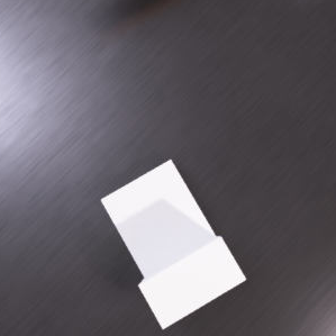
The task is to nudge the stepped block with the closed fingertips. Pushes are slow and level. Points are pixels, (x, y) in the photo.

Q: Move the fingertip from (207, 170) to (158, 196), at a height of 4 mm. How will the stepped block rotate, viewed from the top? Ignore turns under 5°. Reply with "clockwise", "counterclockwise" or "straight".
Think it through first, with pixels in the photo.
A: In the photo, it goes mostly left.
The center of mass is at (179, 255).
The push's line passes above the center of mass.
Pushing left, above the center of mass, turns it counterclockwise.
Answer: counterclockwise
